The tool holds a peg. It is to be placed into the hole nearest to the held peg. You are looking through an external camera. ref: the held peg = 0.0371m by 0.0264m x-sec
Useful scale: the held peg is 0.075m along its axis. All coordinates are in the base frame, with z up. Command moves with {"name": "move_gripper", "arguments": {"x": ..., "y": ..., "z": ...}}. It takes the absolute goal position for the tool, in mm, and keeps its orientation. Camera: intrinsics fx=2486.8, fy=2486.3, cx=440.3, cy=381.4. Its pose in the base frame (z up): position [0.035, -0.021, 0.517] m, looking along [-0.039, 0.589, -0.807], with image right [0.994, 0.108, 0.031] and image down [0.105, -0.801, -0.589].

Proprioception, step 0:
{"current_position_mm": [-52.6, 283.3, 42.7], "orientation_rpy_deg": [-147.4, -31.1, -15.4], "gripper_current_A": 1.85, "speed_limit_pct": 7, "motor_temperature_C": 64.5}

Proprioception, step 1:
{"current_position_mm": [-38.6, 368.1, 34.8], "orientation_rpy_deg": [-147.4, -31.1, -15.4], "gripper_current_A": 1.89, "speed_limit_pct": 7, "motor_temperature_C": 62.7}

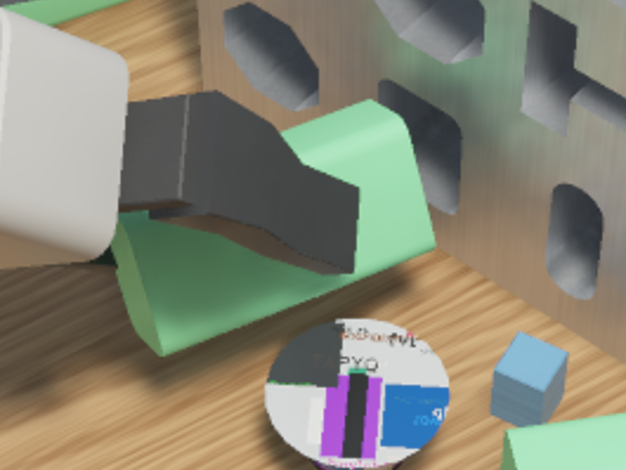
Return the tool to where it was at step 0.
{"name": "move_gripper", "arguments": {"x": -52.6, "y": 283.3, "z": 42.7}}

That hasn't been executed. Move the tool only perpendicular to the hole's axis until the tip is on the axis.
{"name": "move_gripper", "arguments": {"x": -42.3, "y": 370.4, "z": 30.9}}
